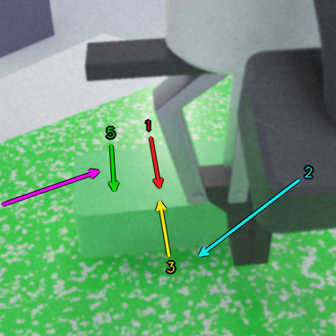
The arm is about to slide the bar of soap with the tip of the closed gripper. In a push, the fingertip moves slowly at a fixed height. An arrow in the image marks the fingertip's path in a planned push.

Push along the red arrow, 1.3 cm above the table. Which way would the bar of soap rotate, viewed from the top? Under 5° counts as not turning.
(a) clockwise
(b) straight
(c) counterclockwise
b
